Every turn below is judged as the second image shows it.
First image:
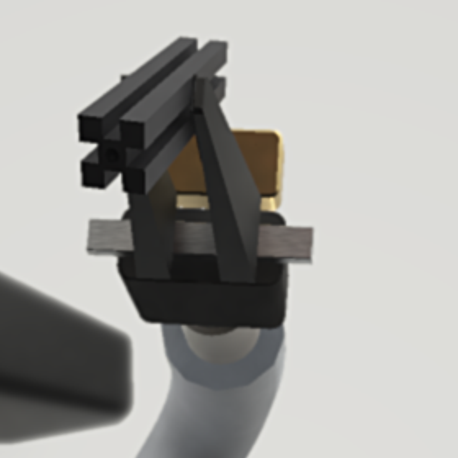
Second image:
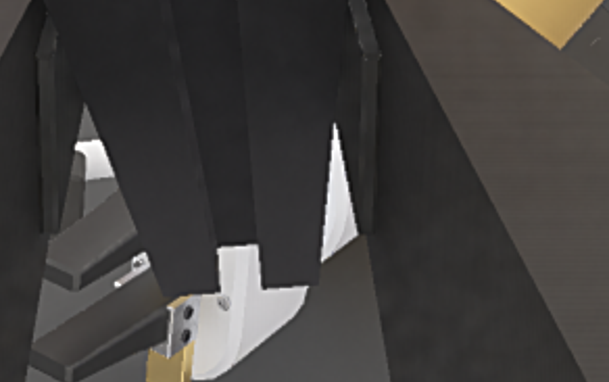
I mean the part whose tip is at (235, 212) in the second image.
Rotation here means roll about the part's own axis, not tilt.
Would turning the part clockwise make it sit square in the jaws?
yes
